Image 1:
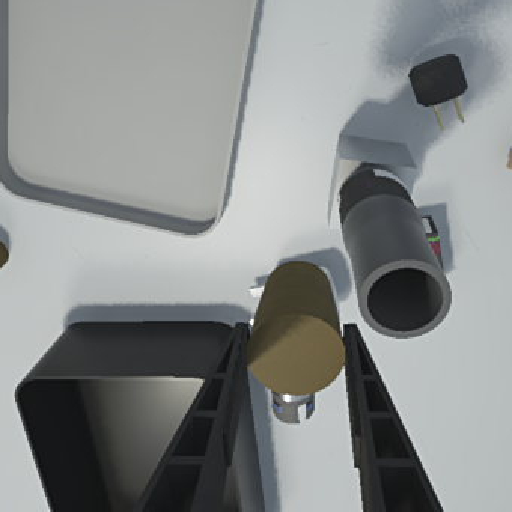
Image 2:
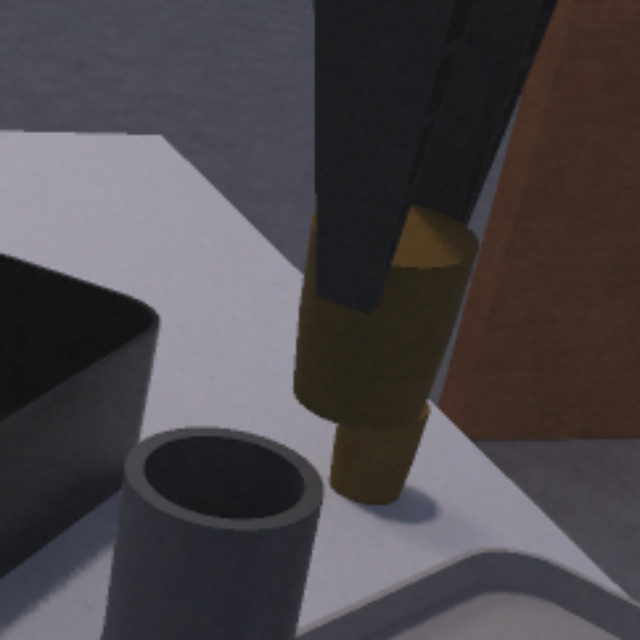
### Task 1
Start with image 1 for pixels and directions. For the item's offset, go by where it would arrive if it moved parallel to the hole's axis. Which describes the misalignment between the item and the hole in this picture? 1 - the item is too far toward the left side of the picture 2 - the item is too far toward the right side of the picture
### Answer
1

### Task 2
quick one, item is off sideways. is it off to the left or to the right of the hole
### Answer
to the left

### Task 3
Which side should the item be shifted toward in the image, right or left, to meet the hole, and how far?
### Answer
Right, 38.7 mm

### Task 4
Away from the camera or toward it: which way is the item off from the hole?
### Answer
toward

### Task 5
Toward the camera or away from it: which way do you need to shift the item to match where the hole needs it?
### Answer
Away
